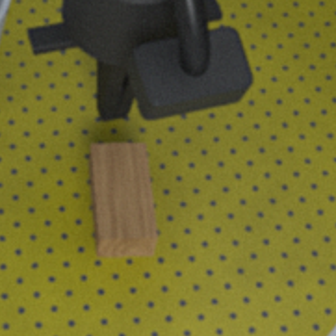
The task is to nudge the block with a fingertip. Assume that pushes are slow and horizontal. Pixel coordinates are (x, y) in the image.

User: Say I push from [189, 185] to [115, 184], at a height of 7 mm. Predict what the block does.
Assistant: It slides, and turns counterclockwise by about 35° (seen from above).

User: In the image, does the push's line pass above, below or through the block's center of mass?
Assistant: Above it

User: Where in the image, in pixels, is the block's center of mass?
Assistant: [121, 199]

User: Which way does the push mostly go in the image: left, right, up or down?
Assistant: left
